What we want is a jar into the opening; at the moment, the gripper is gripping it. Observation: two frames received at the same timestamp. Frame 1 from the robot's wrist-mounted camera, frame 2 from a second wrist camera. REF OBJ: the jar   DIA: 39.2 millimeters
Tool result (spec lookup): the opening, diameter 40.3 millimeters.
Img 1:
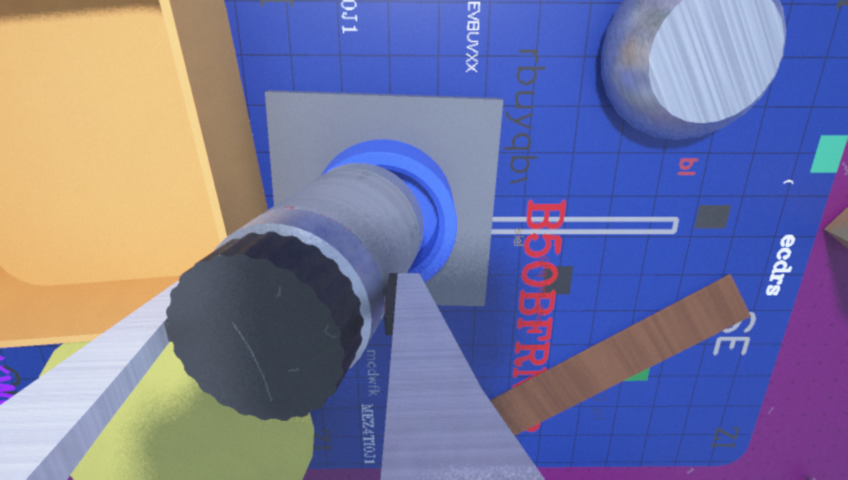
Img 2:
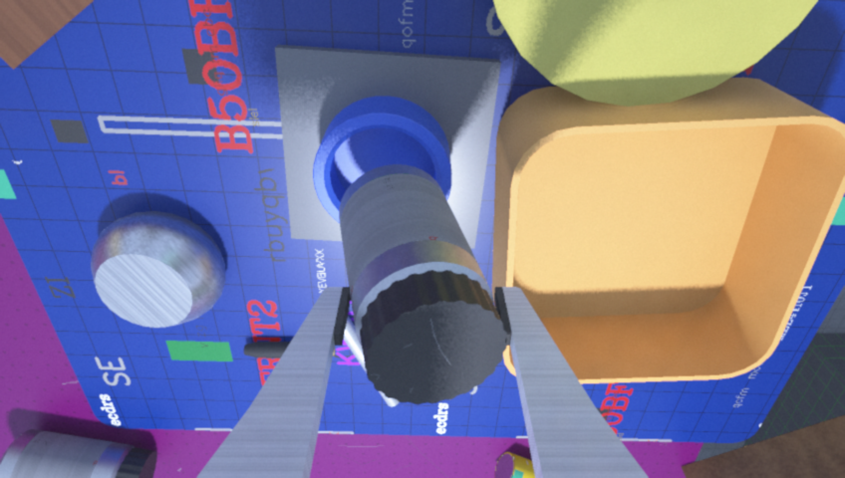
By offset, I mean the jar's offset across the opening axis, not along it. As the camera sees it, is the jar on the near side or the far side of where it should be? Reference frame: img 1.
the near side
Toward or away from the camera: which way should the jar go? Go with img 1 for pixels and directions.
Away from the camera
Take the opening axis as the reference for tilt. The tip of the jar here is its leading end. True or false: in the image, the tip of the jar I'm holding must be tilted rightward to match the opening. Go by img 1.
False
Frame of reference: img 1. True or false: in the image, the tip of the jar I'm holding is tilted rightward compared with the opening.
True
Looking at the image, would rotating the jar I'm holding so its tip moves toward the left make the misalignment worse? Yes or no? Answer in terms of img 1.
No
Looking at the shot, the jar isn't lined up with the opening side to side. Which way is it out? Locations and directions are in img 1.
Left
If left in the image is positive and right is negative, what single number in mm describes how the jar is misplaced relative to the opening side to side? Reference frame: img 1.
+5 mm
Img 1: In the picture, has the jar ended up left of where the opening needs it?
Yes
